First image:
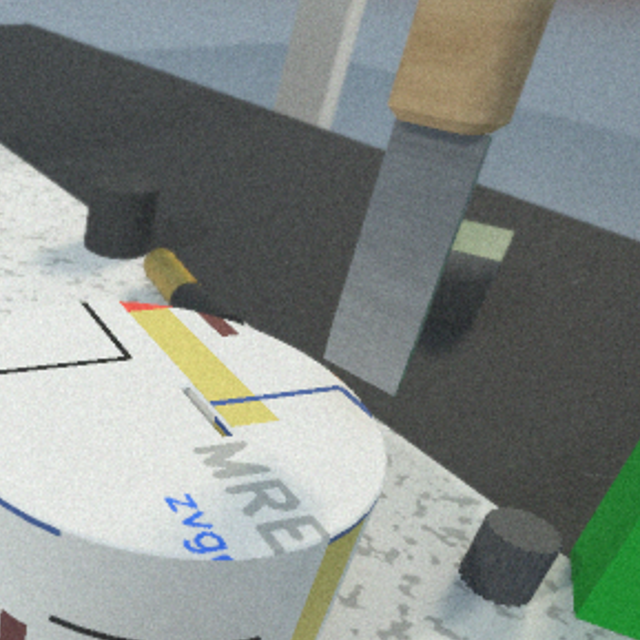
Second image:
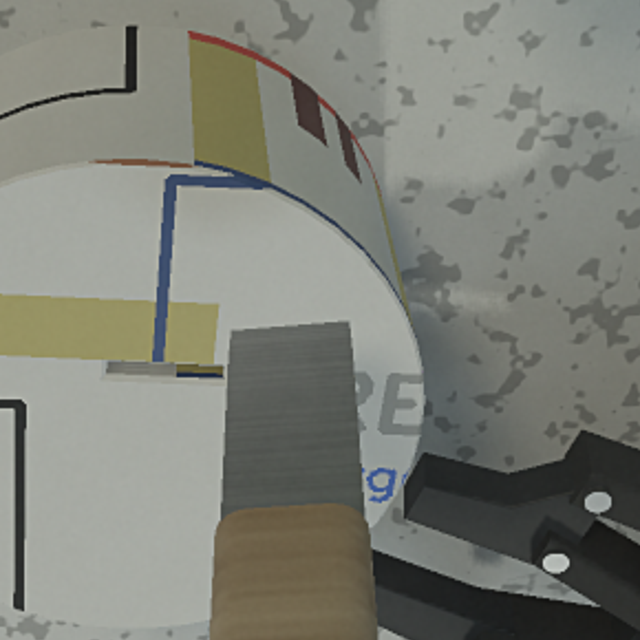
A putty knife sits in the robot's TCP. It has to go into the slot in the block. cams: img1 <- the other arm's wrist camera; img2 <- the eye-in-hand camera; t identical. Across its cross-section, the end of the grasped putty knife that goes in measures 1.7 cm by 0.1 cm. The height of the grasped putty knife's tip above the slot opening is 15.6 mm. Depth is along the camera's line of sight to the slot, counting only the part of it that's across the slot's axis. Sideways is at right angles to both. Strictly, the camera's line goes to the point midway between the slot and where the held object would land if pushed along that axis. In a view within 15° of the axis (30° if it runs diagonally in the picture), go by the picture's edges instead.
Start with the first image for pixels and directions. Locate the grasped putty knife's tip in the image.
(358, 376)
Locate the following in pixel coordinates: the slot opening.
(206, 408)
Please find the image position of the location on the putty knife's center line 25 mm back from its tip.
(400, 252)
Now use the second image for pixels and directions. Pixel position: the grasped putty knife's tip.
(289, 327)
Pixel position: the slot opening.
(165, 372)
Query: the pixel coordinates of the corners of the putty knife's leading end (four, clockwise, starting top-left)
(230, 330), (349, 320), (349, 323), (231, 333)
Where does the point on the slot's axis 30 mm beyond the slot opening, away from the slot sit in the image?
(167, 497)
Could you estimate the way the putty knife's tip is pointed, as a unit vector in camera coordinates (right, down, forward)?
[0.09, -0.56, 0.82]
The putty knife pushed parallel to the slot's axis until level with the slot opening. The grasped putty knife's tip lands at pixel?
(282, 268)
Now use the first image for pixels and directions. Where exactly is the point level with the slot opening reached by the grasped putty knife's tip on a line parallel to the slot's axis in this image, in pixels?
(334, 441)
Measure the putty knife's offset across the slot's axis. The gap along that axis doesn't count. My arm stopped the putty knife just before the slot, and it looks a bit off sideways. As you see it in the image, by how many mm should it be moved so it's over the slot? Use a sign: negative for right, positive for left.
+26 mm
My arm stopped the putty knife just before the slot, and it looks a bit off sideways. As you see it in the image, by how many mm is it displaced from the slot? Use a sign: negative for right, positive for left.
-26 mm
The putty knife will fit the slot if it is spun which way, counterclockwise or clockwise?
clockwise
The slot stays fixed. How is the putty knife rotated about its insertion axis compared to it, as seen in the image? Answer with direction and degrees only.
counterclockwise 11 degrees
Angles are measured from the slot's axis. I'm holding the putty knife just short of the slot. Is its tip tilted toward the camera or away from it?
Toward the camera.
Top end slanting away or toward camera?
away
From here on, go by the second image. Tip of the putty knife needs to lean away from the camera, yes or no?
No
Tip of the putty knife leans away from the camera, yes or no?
Yes
